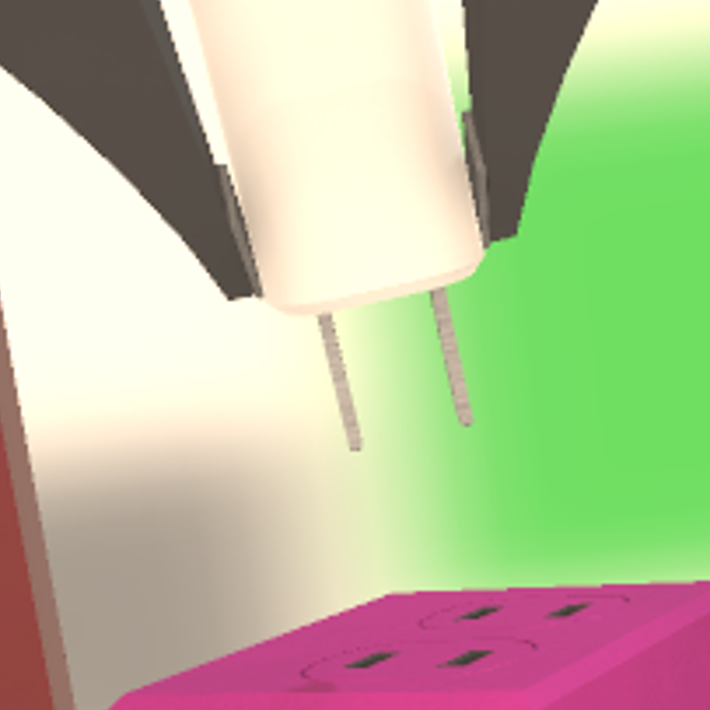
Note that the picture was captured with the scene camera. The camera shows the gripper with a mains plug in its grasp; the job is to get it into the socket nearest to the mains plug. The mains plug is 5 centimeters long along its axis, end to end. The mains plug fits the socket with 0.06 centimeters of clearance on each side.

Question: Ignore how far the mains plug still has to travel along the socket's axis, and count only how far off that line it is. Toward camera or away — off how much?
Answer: 3.6 mm away from the camera.
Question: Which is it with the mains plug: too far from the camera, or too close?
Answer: Too far from the camera, 3.6 mm.
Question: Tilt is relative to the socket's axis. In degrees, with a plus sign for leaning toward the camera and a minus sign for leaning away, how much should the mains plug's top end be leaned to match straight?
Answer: -10°
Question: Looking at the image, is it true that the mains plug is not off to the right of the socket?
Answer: No
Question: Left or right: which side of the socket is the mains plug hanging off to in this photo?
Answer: right
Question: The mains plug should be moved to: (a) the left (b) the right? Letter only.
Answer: a
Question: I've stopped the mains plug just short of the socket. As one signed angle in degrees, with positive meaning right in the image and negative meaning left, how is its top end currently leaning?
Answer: -6°
